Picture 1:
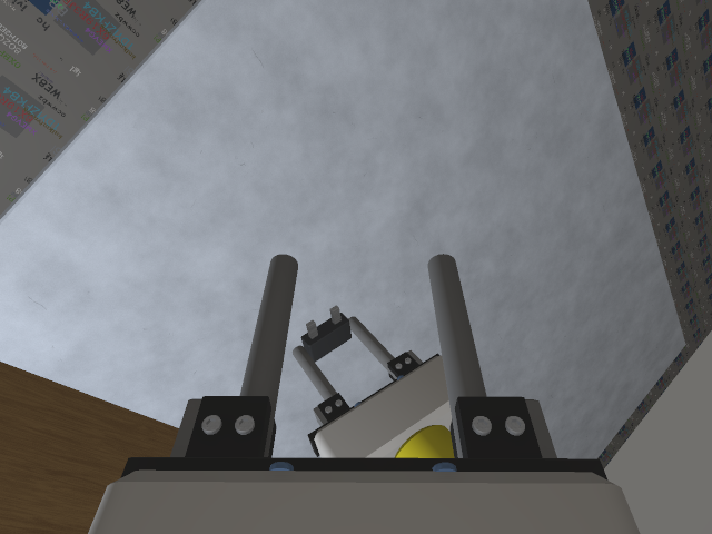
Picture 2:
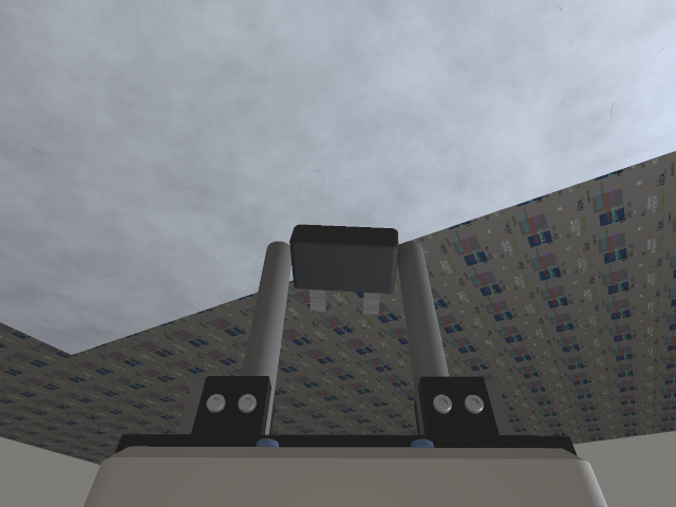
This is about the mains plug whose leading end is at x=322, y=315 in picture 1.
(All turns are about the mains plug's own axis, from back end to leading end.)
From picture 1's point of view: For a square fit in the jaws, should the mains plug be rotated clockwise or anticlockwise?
Clockwise
